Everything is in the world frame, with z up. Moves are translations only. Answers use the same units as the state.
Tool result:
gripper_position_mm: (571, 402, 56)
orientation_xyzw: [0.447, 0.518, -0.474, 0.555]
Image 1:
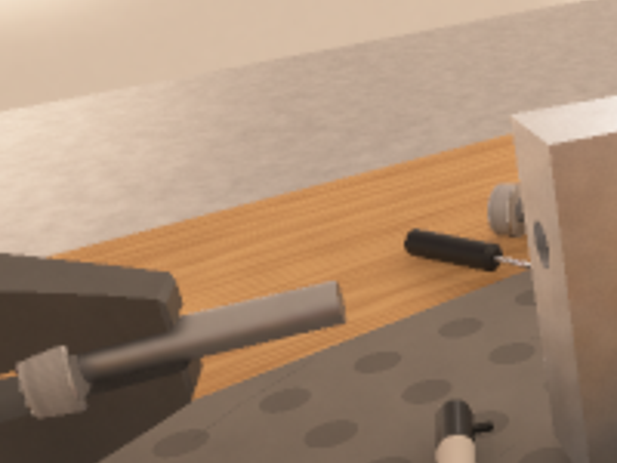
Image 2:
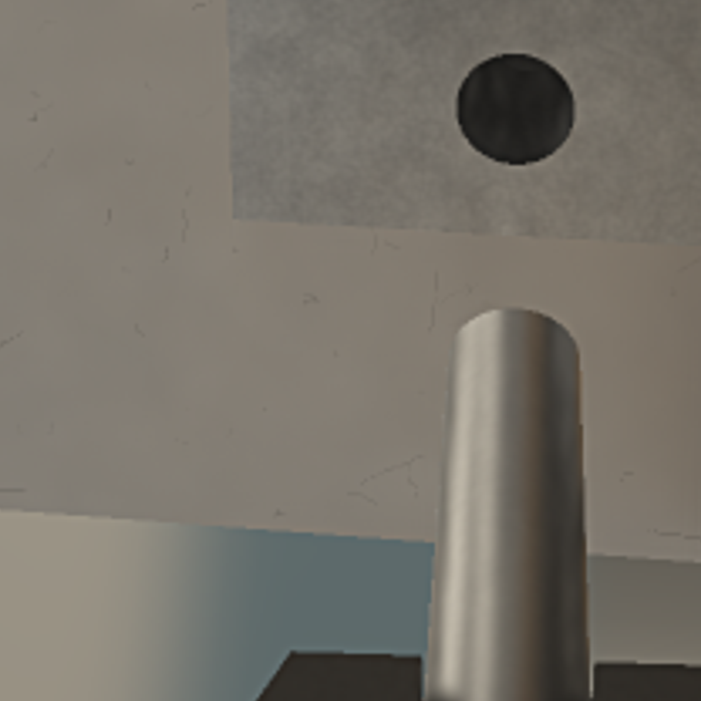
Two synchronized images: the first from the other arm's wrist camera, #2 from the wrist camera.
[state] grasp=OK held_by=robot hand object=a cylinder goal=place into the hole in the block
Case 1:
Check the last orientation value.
[0.447, 0.518, -0.474, 0.555]
